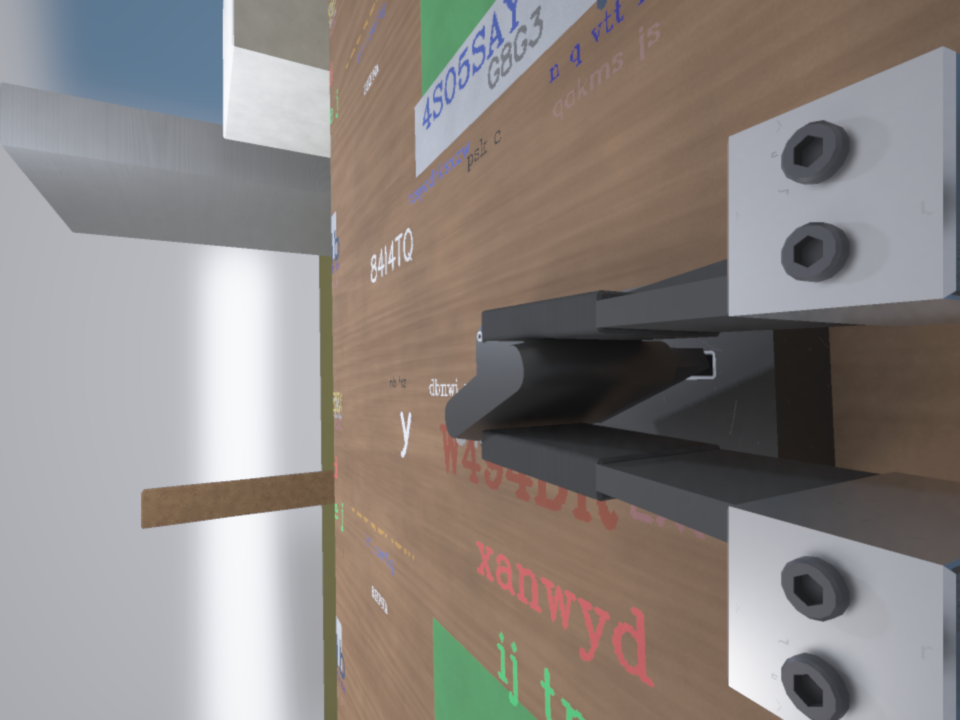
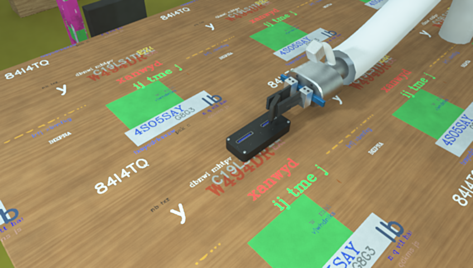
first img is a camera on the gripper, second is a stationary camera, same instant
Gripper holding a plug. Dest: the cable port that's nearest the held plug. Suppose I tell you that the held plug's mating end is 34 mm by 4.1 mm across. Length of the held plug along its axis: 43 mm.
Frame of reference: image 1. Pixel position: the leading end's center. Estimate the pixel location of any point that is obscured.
[647, 389]
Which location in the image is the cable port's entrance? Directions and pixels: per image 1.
[649, 367]
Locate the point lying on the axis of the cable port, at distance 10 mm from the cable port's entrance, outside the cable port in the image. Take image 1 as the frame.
[617, 367]
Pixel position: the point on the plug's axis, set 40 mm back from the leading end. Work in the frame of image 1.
[491, 395]
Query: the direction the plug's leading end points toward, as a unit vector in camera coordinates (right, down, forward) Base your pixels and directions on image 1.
[0.88, 0.00, 0.48]
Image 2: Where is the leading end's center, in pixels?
[273, 118]
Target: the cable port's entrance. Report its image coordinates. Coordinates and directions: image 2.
[268, 121]
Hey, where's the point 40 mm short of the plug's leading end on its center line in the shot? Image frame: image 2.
[275, 101]
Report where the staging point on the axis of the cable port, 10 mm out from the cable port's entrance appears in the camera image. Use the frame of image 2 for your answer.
[268, 117]
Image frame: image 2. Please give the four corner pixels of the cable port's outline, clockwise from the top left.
[260, 125], [274, 116], [276, 117], [262, 126]
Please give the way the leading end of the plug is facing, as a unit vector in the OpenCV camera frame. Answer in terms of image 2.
[-0.02, 0.71, 0.71]
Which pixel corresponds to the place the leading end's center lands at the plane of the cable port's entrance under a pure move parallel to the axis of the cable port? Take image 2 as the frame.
[272, 121]
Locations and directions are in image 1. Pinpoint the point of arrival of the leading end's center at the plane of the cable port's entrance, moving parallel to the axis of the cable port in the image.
[667, 388]
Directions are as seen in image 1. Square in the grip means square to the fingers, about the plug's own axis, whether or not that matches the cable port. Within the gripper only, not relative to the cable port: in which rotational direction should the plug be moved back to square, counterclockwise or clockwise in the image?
Clockwise
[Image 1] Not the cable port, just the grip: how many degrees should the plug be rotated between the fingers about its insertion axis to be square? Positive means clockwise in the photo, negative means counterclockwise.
24.7°
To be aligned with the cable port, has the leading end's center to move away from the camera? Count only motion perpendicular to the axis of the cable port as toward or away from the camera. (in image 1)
Yes
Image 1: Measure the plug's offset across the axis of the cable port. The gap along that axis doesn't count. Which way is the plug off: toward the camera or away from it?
Toward the camera, 5.2 mm.
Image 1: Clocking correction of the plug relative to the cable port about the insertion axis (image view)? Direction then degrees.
CW 22.3 deg
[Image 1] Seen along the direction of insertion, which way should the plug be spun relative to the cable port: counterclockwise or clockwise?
It should be spun clockwise.
